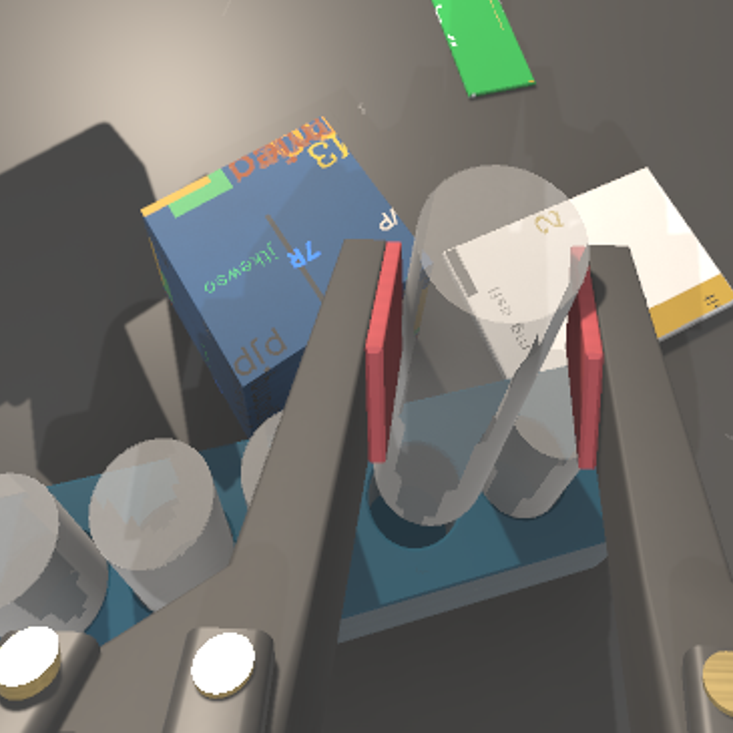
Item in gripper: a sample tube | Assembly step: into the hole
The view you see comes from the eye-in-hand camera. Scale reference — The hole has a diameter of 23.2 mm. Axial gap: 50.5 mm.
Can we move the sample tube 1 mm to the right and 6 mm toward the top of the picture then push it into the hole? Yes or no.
No. Tilt the sample tube's tail end 2 degrees toward the bottom of the picture, pivoting on its tip. Then make that move, and push it straight in.
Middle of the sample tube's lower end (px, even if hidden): x=429, y=464
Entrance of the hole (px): x=415, y=494
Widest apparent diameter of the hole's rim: 104 px
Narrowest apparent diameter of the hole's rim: 93 px
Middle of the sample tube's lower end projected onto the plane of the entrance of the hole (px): x=410, y=522
